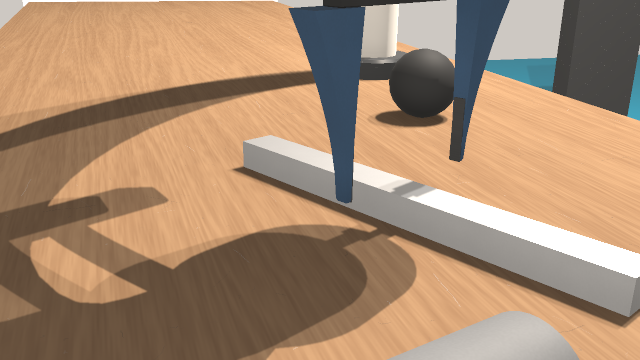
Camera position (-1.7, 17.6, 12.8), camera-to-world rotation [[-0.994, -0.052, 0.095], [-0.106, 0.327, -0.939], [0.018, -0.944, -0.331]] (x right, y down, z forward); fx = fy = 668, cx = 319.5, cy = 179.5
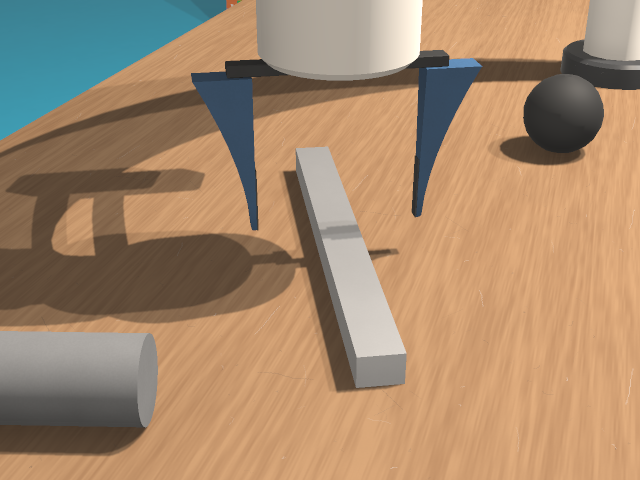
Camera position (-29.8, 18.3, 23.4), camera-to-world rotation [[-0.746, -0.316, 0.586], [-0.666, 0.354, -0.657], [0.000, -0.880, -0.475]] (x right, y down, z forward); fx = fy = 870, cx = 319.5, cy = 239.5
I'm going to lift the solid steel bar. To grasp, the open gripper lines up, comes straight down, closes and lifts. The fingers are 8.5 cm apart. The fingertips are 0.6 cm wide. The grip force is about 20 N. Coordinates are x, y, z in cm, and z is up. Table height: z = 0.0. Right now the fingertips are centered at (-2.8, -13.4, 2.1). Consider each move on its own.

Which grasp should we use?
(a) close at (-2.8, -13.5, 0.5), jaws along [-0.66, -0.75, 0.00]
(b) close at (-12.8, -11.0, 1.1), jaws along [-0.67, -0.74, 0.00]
(a)

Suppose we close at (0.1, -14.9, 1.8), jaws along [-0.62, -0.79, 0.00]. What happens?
The fingers miss it, and close on air.

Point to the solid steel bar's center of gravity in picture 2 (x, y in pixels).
(339, 242)

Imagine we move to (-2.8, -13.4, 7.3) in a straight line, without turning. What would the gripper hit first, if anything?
Nothing

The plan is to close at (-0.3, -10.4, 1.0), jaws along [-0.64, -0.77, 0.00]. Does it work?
No

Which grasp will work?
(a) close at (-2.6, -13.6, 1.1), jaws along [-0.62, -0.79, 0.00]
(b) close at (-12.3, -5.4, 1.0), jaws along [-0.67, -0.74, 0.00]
(a)

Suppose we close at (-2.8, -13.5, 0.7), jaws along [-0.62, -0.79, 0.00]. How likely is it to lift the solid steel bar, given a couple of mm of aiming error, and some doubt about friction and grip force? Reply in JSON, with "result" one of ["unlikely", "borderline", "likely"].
{"result": "likely"}

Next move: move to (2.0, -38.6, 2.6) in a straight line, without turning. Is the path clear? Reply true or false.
false

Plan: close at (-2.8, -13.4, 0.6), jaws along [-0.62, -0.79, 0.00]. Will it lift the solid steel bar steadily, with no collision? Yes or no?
Yes
